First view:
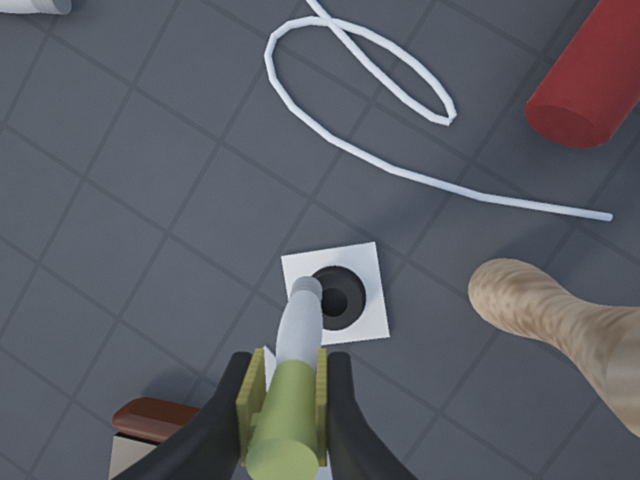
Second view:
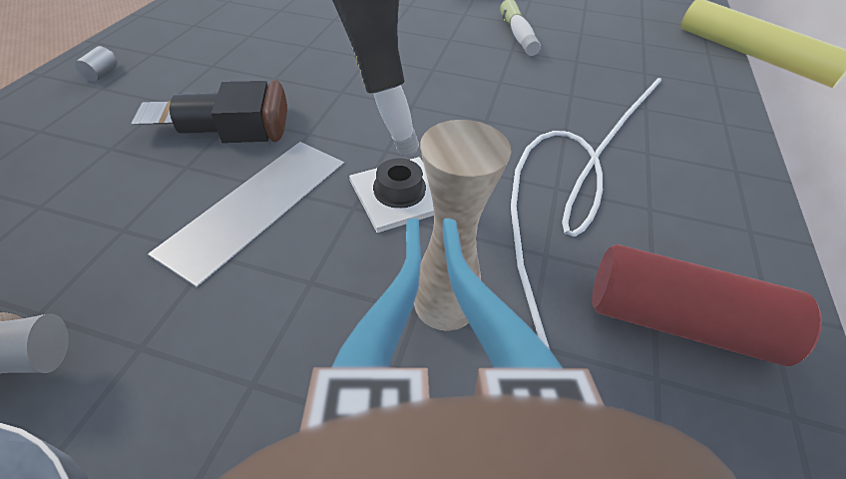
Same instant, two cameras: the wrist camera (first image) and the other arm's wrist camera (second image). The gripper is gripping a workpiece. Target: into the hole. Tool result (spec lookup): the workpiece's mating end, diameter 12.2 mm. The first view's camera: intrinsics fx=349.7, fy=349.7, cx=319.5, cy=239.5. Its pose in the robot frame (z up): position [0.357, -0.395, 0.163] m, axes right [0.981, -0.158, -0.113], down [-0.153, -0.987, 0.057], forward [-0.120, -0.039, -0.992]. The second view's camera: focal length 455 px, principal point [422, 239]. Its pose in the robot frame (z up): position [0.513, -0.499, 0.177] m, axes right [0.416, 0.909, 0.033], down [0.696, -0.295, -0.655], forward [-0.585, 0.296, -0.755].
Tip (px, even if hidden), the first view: [306, 288]
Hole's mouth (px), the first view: [332, 302]
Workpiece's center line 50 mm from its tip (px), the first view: [294, 374]
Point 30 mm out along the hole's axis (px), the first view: [326, 322]
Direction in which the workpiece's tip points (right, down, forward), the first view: [0.03, -0.34, 0.94]
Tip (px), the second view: [408, 147]
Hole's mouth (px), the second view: [399, 173]
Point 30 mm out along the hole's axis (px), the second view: [399, 125]
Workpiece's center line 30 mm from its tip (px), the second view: [392, 105]
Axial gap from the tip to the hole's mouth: 8.0 mm
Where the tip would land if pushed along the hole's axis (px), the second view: [408, 159]
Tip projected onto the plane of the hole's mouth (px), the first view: [309, 285]

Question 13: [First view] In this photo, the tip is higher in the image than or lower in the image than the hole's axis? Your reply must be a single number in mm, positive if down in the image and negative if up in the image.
-7.3

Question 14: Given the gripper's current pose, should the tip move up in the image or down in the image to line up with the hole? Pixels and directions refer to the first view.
Down

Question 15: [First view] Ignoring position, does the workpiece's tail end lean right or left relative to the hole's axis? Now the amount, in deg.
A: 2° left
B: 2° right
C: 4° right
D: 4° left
C

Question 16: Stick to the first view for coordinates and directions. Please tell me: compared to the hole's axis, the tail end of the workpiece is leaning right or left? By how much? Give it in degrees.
Right, 4°

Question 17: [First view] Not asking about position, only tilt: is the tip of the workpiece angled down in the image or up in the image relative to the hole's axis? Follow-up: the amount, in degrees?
Up, 17°
